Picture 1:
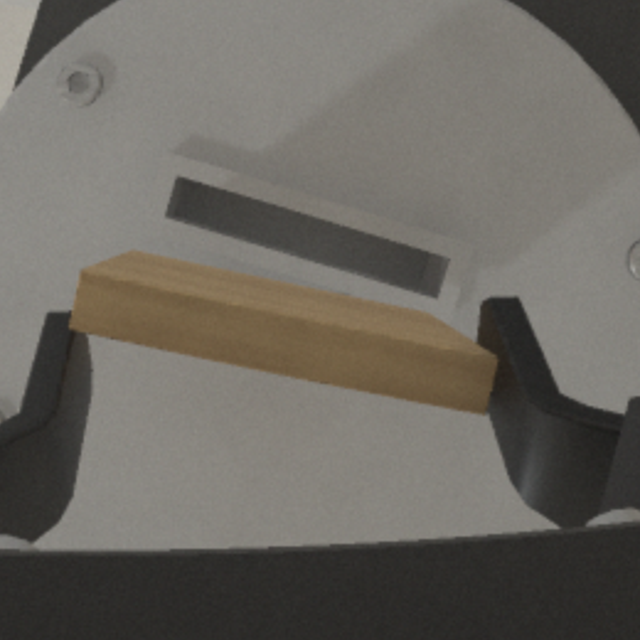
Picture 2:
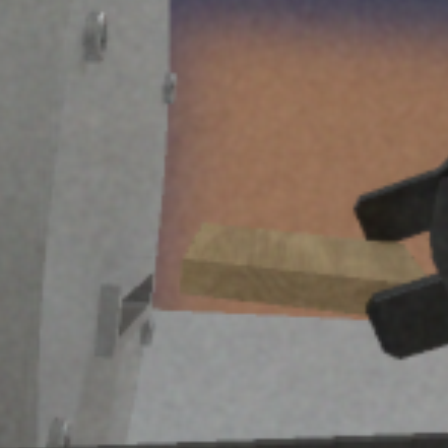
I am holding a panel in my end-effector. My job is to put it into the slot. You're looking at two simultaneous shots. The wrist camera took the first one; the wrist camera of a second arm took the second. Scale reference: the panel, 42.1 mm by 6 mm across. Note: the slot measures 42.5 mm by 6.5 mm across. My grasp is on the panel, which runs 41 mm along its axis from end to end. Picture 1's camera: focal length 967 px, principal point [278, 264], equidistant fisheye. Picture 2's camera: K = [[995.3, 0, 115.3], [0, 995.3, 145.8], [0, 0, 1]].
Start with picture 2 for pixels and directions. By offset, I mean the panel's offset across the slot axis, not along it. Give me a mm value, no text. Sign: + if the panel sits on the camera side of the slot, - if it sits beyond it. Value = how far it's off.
-1.0
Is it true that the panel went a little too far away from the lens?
Yes
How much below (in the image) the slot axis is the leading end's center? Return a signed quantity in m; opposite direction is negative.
-0.0098
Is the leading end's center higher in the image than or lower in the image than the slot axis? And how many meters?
Higher, 0.0098 m
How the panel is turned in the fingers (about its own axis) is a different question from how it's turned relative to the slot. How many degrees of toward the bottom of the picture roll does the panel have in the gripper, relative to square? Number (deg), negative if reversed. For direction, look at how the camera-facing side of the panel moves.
-14
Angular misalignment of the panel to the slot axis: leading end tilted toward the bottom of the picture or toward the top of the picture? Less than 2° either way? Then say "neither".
neither
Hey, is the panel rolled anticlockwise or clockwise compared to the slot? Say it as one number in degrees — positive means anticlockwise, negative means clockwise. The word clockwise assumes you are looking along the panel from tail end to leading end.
+5
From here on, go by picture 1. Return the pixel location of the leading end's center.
[276, 302]
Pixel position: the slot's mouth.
[308, 237]
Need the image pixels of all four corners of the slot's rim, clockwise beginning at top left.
[176, 175], [450, 258], [437, 299], [164, 217]
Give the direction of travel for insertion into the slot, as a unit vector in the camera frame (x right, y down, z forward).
[-0.02, -0.07, 1.00]
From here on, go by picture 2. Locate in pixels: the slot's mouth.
[137, 301]
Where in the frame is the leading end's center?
[192, 254]
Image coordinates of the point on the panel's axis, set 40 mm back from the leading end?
[411, 278]
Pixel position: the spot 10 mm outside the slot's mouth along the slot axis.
[191, 307]
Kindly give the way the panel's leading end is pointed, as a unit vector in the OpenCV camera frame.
[-0.98, -0.09, 0.16]
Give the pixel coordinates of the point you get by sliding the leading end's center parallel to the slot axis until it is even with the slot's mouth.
[144, 249]
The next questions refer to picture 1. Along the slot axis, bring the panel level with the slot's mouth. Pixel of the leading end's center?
[275, 295]
